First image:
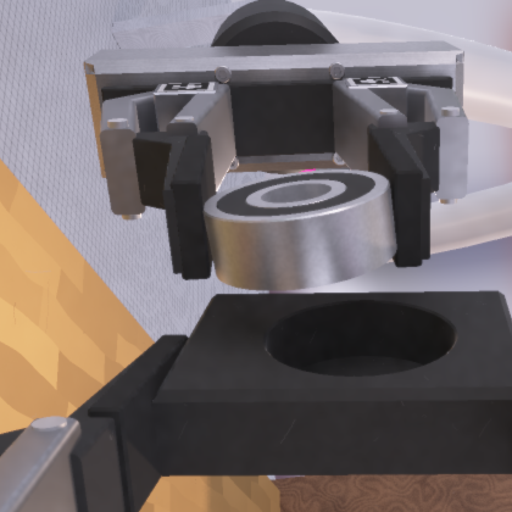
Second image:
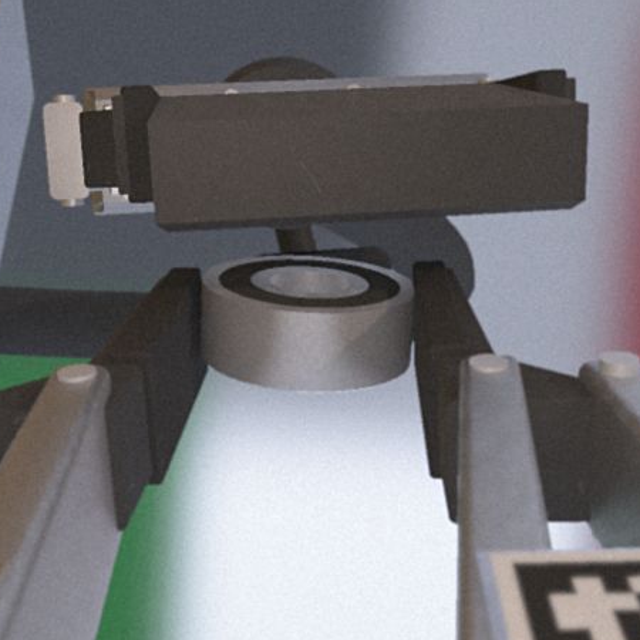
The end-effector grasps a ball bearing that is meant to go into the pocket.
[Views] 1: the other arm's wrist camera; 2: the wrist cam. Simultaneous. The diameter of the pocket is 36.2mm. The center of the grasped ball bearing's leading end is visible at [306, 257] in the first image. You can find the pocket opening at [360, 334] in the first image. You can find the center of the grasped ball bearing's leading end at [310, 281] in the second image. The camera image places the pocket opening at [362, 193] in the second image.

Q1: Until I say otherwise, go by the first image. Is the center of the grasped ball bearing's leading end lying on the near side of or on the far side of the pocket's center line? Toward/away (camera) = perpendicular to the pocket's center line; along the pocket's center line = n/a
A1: Far side

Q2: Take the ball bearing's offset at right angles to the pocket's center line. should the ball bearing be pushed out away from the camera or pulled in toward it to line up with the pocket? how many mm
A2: pulled in toward the camera, 9.6 mm

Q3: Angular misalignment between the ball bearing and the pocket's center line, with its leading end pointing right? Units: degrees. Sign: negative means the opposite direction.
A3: 5

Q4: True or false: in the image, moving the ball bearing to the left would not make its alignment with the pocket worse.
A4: False

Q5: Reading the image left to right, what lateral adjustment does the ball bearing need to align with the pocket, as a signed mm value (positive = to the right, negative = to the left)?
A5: +9.7 mm
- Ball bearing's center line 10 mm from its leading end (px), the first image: [298, 207]
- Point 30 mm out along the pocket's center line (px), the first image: [355, 177]
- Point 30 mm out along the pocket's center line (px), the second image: [366, 358]
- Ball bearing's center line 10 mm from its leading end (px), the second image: [306, 339]
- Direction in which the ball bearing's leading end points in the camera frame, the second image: [0.06, -0.96, -0.26]
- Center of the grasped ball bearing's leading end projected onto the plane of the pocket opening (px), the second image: [307, 206]
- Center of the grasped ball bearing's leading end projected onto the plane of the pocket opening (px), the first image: [310, 317]

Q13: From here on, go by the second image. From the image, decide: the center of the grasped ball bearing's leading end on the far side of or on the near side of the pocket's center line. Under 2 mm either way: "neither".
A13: Near side

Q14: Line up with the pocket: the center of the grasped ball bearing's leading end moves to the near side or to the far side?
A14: Far side

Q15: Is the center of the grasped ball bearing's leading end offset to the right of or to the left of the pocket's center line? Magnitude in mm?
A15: Left, 9.4 mm

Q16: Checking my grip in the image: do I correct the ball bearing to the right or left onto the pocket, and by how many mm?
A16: Right, 9.4 mm
